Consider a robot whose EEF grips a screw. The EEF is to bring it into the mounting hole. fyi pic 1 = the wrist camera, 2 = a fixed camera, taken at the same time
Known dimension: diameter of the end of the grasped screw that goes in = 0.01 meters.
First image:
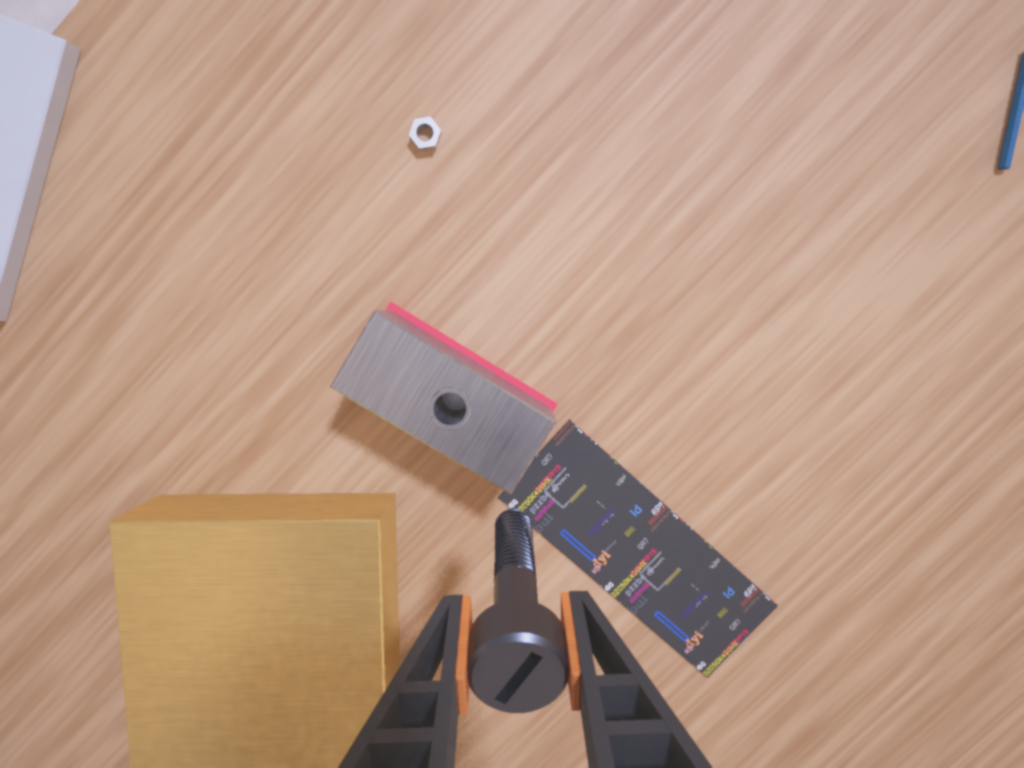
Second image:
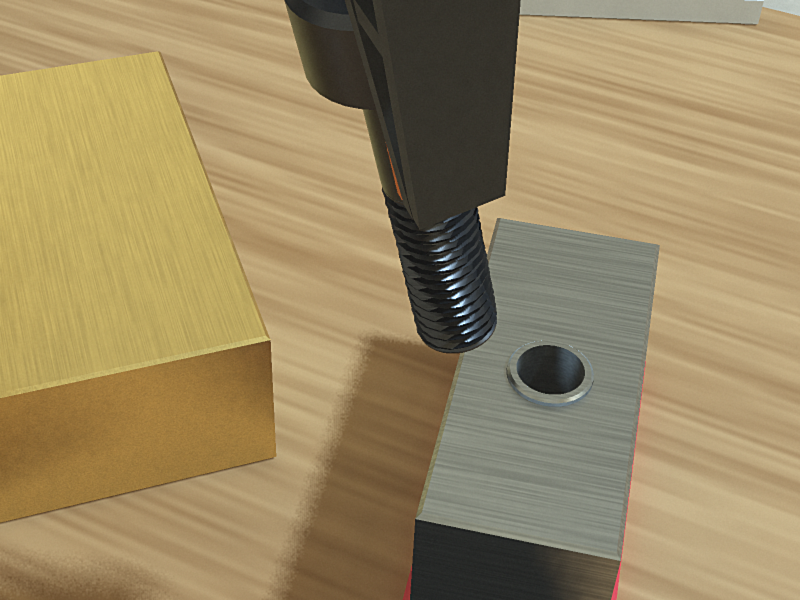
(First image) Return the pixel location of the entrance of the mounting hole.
(449, 408)
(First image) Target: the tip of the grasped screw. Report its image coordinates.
(513, 523)
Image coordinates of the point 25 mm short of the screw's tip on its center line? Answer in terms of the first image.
(515, 585)
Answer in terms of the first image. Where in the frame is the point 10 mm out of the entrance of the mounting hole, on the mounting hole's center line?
(447, 414)
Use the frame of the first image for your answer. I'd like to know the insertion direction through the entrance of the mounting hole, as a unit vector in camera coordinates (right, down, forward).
[-0.02, -0.12, 0.99]
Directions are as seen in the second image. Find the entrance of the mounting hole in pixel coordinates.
(550, 369)
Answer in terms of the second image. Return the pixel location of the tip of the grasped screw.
(457, 324)
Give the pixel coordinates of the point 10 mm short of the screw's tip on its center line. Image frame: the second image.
(445, 267)
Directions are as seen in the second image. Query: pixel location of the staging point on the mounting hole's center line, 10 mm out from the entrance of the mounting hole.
(558, 322)
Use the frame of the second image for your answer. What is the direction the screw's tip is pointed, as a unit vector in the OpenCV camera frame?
[0.18, 0.67, 0.72]
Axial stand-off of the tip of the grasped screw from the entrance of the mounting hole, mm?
34.8 mm
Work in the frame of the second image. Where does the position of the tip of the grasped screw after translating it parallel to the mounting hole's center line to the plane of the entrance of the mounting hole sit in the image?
(441, 504)
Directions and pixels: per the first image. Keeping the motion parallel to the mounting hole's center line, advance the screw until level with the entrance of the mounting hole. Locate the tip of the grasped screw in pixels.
(511, 485)
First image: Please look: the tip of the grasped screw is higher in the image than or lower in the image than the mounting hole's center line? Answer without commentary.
lower
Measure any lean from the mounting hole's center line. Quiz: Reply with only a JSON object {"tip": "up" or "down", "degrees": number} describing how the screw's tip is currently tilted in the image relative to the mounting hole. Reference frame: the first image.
{"tip": "up", "degrees": 12}
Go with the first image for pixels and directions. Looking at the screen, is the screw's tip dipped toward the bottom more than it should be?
No
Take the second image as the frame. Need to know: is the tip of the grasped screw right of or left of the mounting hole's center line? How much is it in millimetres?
13.1 mm left
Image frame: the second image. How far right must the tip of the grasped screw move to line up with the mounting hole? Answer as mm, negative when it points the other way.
13.1
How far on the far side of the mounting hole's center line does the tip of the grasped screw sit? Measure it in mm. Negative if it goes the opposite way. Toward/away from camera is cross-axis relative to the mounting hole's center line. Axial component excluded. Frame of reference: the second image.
-28.8
